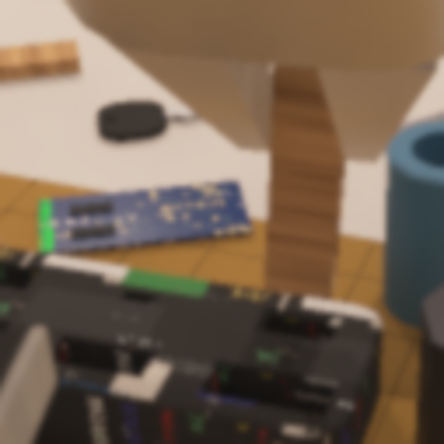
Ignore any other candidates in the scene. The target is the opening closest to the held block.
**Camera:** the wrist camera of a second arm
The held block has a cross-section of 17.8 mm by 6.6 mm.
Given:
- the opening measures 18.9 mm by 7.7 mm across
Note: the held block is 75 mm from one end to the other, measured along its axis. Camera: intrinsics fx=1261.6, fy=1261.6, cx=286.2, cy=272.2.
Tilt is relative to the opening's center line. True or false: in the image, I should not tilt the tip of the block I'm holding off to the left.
True
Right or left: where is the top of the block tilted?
right
